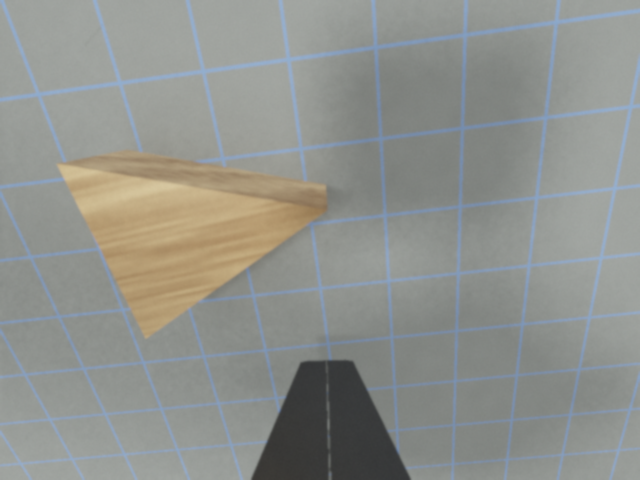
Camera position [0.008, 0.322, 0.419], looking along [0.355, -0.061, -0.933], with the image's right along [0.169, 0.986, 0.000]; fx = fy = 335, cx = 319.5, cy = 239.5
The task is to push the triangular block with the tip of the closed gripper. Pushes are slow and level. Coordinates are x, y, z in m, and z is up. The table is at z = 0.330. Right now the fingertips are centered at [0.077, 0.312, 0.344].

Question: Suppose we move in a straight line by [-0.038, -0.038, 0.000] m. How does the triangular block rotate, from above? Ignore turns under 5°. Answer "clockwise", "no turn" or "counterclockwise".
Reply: clockwise

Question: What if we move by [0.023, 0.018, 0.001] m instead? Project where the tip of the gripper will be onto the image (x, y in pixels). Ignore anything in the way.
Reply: [397, 425]

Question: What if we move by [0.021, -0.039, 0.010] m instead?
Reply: [204, 475]

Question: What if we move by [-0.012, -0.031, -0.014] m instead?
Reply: [223, 321]

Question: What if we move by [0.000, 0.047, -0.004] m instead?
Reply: [489, 339]

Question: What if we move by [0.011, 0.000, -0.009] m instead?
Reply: [332, 378]
